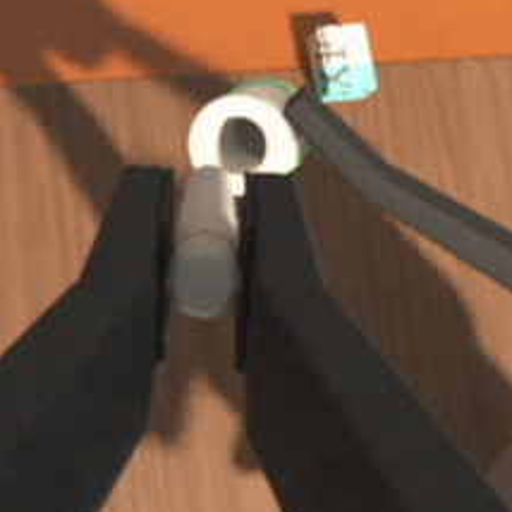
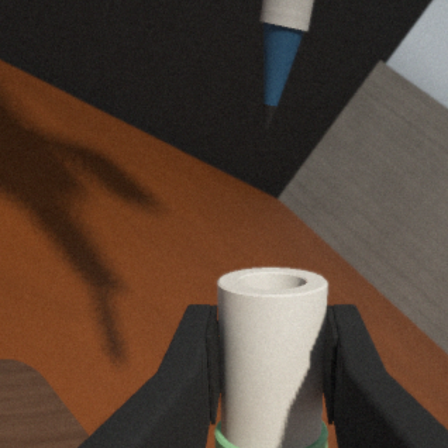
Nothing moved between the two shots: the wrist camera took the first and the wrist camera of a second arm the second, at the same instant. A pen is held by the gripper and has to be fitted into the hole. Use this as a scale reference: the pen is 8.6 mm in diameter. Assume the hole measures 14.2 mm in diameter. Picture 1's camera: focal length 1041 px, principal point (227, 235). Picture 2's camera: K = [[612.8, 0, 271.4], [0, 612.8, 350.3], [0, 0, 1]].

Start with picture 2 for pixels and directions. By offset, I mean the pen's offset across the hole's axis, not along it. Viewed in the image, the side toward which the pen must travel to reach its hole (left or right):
Right
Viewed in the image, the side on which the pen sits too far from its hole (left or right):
Left
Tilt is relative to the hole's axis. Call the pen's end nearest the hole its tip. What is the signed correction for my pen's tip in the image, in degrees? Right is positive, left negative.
10°
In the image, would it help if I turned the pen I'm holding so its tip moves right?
Yes
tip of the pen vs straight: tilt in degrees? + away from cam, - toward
+7°
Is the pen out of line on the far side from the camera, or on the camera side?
On the camera side, 1.8 mm.
